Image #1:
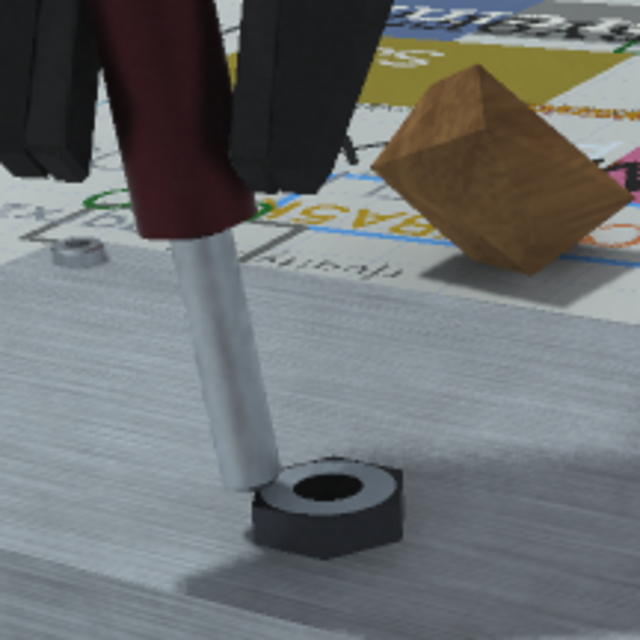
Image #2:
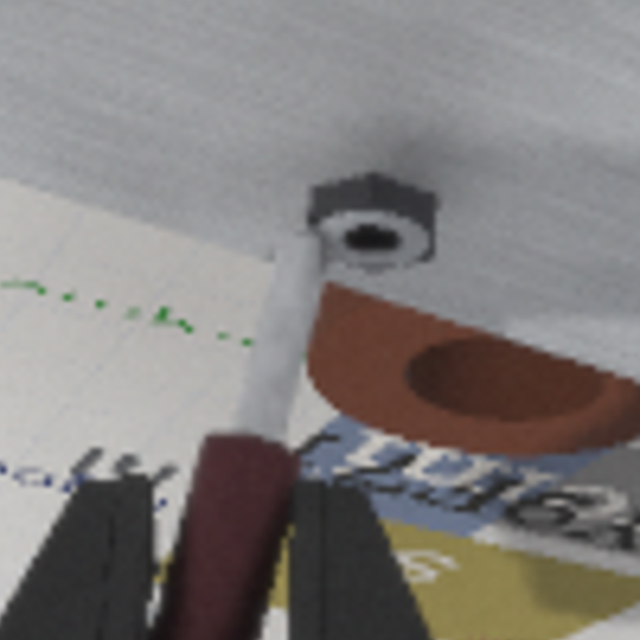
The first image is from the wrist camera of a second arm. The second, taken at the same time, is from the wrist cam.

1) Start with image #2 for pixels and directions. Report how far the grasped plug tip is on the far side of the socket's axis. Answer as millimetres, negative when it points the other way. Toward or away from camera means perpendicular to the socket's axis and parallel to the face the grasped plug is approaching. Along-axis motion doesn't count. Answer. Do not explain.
0.3

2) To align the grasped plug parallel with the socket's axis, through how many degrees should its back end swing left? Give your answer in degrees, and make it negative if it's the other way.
-7.8

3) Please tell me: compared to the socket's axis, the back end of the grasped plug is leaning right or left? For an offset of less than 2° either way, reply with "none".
Left

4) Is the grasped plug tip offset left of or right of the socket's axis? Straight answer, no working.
Left

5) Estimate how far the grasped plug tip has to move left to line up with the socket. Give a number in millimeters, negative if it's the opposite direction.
-4.8
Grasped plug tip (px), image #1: (253, 484)
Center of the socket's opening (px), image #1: (328, 487)
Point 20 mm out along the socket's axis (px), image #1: (312, 191)
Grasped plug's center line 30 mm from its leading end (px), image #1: (158, 34)
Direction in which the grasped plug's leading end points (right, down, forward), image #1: [0.17, 0.94, 0.31]
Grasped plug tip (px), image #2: (307, 239)
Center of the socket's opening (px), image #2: (371, 239)
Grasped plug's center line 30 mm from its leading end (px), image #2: (212, 609)
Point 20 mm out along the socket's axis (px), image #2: (351, 485)
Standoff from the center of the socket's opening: 0.3 mm
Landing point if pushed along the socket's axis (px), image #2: (307, 235)
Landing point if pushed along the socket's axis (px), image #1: (253, 488)

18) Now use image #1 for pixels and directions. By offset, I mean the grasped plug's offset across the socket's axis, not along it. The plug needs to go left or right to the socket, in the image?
Right

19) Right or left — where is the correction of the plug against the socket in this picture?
Right

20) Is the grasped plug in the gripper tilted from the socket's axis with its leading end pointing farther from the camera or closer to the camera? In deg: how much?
Closer, 1.4°
